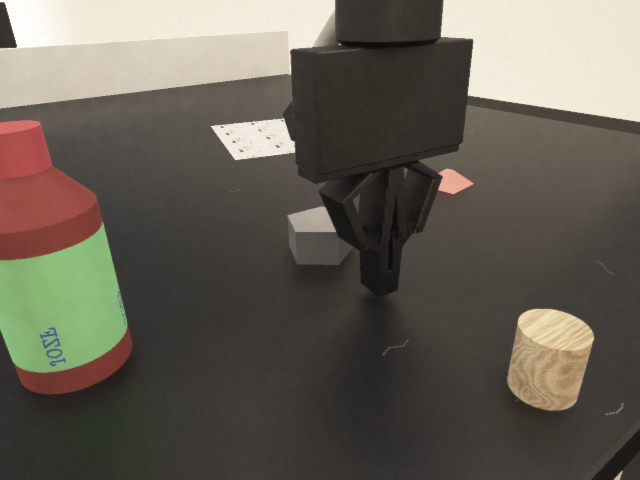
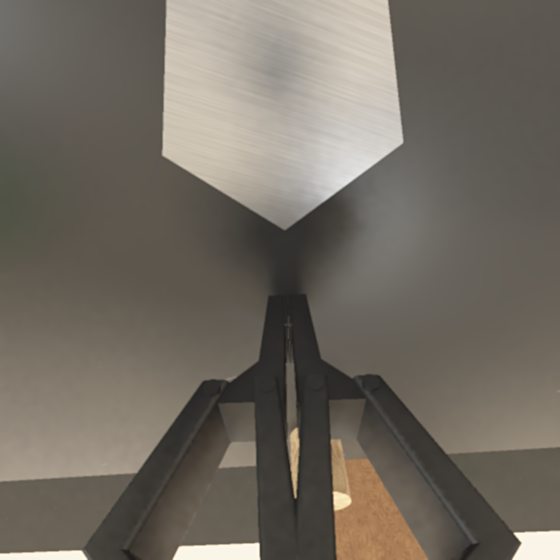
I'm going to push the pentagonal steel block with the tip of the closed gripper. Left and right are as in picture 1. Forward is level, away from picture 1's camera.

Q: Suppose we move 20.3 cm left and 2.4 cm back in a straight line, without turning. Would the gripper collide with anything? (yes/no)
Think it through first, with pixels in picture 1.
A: Path of the gripper's tip: [379, 286] to [69, 313]
Height above the table: 0.6 cm to 0.6 cm
After 11.5 cm, the body of the gripper hits the bottle at [93, 193].
Answer: yes
